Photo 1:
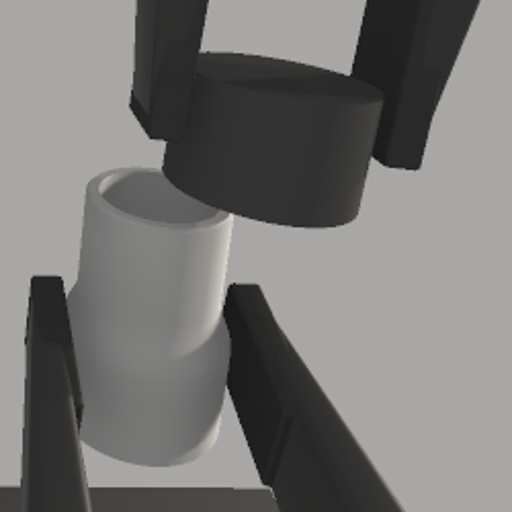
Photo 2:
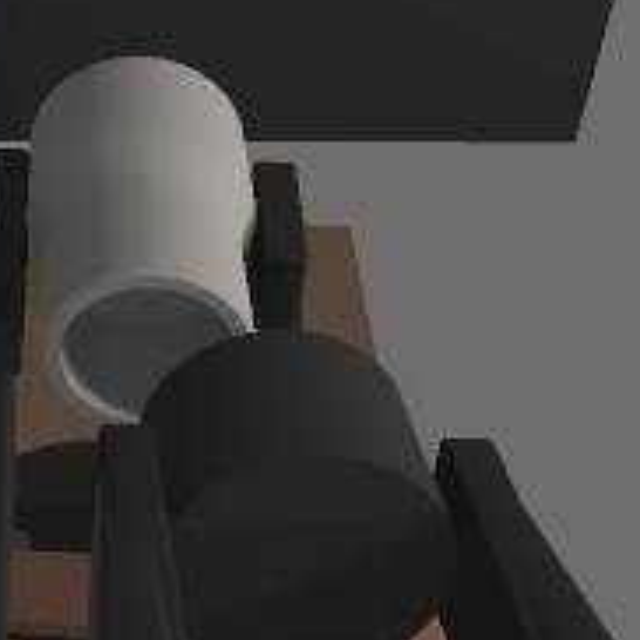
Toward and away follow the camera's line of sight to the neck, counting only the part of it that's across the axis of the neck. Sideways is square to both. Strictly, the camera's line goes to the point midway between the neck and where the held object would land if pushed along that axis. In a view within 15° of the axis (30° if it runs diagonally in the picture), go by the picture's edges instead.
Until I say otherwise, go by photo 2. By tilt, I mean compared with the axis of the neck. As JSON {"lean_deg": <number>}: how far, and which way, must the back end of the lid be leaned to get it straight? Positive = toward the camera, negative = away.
{"lean_deg": -2.1}
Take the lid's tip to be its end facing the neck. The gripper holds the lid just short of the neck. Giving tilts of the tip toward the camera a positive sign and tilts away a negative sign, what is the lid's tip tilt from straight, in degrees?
-2.1°
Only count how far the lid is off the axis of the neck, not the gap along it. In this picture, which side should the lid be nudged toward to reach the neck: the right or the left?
It should be nudged toward the left.
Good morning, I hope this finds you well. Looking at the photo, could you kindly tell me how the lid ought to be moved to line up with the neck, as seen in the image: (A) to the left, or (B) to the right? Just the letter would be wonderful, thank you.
A
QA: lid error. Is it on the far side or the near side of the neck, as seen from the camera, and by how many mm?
Far side, 8.8 mm
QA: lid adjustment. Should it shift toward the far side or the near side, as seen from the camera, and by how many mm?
Near side, 8.8 mm
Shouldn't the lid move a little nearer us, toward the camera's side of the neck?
Yes
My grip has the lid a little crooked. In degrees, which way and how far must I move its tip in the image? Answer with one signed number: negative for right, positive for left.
-4.1°
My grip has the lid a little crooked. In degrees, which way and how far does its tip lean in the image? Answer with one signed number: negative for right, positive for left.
4.1°
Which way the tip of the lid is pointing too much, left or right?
It points too much to the left.
